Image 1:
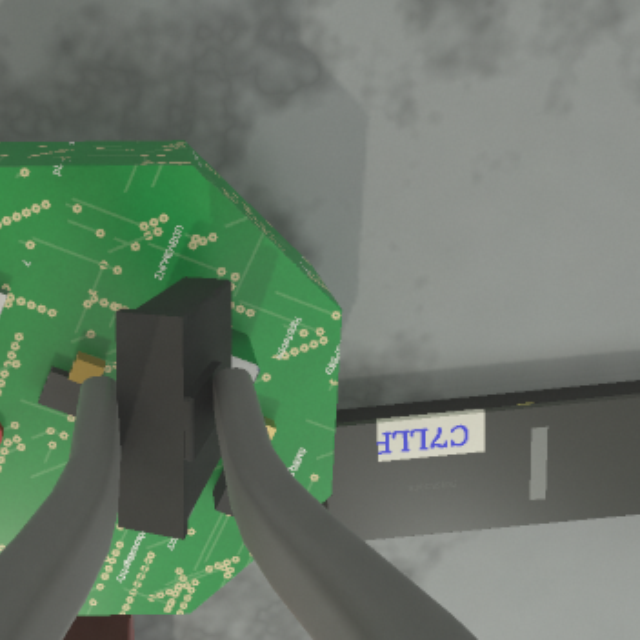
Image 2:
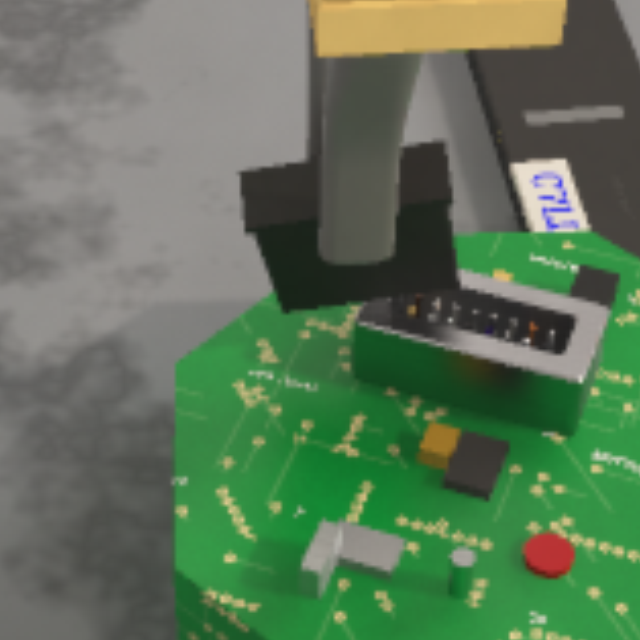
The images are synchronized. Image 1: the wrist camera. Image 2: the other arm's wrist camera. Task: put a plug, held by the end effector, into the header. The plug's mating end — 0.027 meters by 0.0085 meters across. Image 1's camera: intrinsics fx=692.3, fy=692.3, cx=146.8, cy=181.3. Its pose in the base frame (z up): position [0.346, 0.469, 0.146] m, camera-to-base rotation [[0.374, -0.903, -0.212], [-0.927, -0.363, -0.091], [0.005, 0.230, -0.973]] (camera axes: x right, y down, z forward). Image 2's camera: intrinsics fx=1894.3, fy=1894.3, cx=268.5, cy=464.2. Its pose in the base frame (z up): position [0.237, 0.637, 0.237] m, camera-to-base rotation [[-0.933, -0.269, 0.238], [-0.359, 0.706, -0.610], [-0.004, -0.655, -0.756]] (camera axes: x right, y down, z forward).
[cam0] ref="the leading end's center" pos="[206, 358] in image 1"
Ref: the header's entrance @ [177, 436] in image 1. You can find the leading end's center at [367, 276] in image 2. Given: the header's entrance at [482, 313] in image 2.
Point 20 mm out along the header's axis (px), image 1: [184, 515]
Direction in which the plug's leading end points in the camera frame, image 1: [0.34, -0.06, 0.94]
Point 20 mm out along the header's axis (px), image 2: [493, 212]
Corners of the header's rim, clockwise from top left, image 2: [405, 272], [578, 316], [563, 356], [386, 310]
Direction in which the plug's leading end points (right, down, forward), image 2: [0.16, 0.35, 0.92]
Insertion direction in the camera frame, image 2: [0.00, 0.66, 0.76]
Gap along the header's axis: 3.7 mm
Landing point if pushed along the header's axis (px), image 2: [367, 294]
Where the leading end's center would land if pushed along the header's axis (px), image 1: [205, 347]

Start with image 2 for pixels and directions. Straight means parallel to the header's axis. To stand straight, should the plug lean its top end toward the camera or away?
away

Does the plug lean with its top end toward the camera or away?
toward

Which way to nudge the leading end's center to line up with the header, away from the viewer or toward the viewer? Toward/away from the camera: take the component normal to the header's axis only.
Toward

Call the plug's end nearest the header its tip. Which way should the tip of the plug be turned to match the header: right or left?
Left

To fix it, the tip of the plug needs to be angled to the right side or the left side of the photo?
It needs to be angled to the left side.

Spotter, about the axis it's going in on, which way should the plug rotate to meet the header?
Clockwise

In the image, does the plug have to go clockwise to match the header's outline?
Yes.

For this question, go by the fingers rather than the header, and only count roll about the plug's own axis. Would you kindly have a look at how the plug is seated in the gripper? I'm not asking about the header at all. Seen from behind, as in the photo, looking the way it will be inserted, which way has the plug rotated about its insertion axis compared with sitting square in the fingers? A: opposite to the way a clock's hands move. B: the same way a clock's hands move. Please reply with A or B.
B

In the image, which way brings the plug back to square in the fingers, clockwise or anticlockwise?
anticlockwise

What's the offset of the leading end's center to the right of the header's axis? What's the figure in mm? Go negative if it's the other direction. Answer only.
-17.5

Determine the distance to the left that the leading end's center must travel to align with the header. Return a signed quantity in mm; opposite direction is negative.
-17.5

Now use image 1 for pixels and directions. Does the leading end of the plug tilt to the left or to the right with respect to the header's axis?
Right
